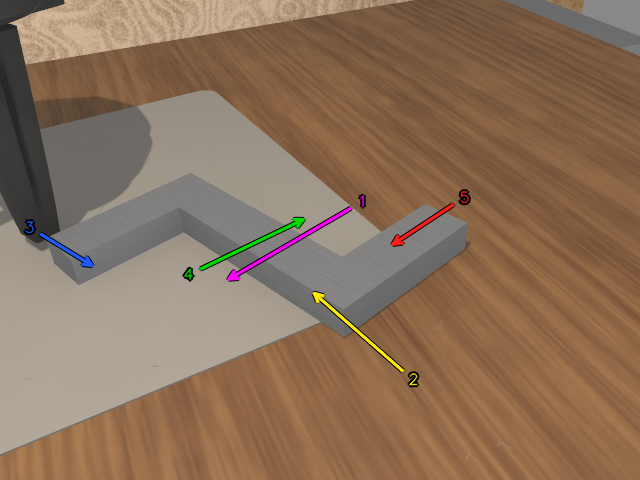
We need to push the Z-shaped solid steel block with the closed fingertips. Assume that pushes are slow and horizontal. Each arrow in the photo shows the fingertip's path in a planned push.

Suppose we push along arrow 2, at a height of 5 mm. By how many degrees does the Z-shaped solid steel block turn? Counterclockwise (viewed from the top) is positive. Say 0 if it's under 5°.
0
